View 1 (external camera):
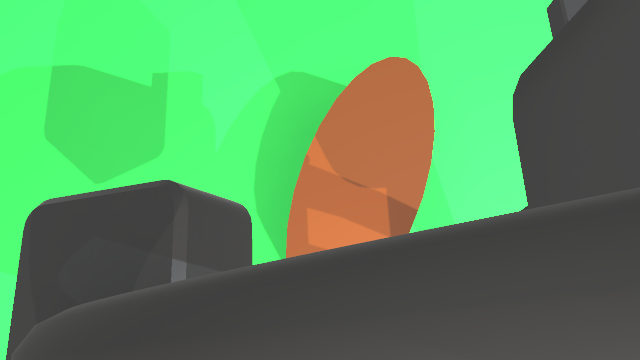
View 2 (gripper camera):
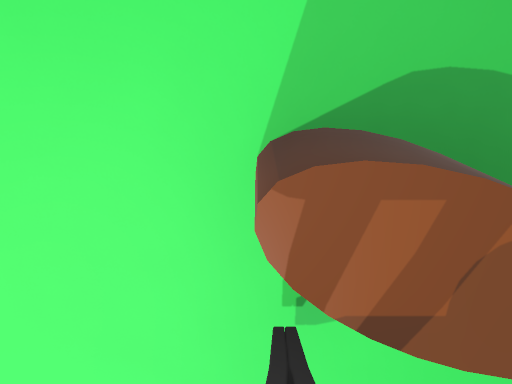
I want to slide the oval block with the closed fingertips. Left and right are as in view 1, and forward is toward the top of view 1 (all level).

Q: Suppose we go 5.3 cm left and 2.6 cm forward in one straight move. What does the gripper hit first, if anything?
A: The oval block
